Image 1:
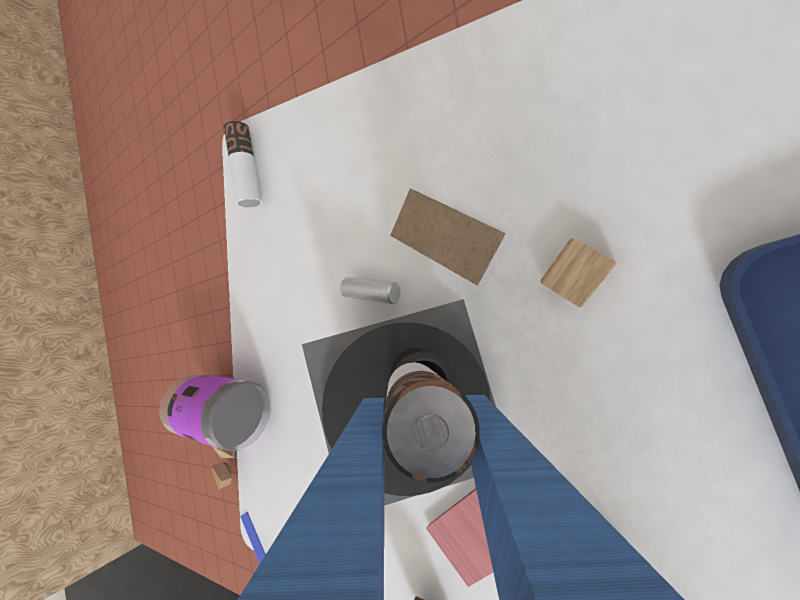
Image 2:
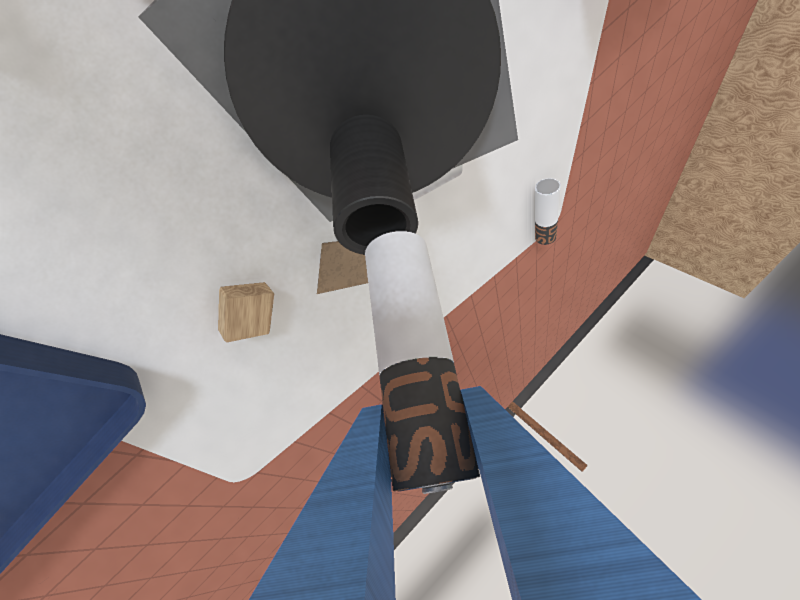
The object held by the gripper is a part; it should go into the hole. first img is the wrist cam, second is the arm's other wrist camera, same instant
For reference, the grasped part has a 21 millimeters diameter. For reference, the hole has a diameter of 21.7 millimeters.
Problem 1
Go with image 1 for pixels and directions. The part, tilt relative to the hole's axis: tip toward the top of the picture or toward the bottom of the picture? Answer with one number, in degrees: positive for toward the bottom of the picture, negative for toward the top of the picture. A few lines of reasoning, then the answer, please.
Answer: Tip at (413, 388)
50 mm back along its center line: (423, 412)
If it were straight, that would be at (425, 415)
The difference has a component of 3.3 px toward the top of the picture
At about 3.8 px/mm, that's 3.3 / 3.8 = 0.9 mm
Its tail end leans asin(0.9 / 50) = 1° that way, so its tip points toward the bottom of the picture
Answer: 1
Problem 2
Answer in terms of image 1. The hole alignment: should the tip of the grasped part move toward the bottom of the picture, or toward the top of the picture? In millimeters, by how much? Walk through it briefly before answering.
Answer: Tip at (413, 388), hole at (424, 385)
Gap along the axis ≈ 10.9 mm
Pushed straight in, it lands at (411, 384)
Its miss has a component of 0.6 px toward the top of the picture
Scale that way ≈ 2.27 px/mm
Offset = 0.6 / 2.27 = 0.3 mm
Answer: Down, 0.3 mm
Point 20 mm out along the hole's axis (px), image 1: (429, 392)
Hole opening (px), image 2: (376, 229)
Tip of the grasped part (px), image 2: (396, 251)
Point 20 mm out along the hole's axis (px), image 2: (382, 276)
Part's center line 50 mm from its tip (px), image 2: (421, 400)
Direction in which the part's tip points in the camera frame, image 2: [-0.14, -0.86, 0.49]
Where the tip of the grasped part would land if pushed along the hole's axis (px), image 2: (392, 227)
